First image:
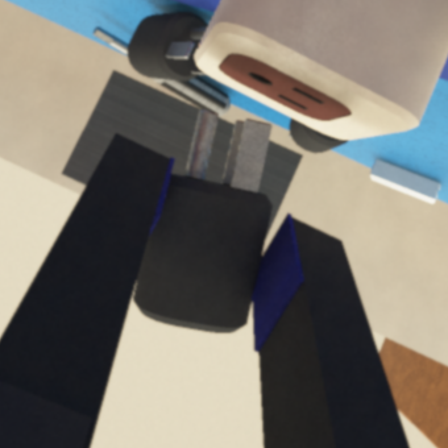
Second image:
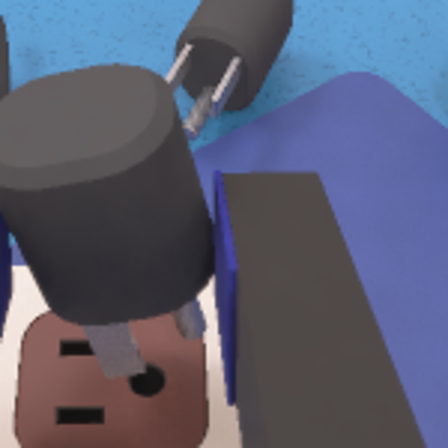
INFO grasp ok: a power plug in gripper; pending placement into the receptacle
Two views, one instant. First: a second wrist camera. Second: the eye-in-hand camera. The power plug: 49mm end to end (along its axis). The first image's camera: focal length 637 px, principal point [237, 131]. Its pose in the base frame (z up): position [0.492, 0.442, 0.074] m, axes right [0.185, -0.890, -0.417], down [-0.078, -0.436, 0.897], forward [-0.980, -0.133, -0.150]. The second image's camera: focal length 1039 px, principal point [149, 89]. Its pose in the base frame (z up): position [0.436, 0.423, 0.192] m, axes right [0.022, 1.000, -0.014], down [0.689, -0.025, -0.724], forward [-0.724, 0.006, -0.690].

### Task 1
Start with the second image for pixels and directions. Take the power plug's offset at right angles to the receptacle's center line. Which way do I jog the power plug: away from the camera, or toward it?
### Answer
toward

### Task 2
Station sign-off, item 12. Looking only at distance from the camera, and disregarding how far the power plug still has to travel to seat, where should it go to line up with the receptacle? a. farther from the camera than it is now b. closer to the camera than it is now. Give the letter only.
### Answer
b

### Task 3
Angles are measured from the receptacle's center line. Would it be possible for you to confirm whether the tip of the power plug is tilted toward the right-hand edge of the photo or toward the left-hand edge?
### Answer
It is tilted toward the right-hand edge.

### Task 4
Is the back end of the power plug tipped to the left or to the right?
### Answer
left

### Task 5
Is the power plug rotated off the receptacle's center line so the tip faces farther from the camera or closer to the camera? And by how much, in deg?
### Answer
4.5 deg closer

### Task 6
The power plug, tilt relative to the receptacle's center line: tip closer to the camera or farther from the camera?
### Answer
Closer

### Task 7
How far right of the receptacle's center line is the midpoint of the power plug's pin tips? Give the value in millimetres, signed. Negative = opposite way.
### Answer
7.8

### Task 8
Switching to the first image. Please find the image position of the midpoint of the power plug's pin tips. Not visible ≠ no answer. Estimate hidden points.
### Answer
[233, 117]

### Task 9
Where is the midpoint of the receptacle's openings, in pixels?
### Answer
[281, 89]

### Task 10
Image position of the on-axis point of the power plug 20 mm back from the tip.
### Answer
[214, 198]

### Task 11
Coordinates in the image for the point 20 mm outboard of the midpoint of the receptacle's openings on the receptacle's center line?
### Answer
[247, 164]

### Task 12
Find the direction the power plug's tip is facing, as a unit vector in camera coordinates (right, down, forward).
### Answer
[0.22, -0.98, 0.05]

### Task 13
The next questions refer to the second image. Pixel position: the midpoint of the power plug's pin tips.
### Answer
[157, 335]

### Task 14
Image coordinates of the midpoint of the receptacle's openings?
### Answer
[112, 379]

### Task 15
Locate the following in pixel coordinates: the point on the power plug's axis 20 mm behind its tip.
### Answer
[126, 254]

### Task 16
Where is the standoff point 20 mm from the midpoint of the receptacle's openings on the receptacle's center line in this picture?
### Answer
[107, 311]

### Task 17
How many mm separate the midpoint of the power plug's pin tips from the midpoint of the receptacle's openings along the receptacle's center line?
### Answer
11.1 mm

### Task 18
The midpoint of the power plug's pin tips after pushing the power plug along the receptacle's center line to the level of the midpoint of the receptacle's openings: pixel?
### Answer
[158, 371]

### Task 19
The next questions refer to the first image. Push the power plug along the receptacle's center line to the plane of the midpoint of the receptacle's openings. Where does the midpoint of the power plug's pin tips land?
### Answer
[252, 76]

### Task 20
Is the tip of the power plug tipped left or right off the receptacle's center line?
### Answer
Left

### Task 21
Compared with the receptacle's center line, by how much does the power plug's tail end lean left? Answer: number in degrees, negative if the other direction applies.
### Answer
-12.3
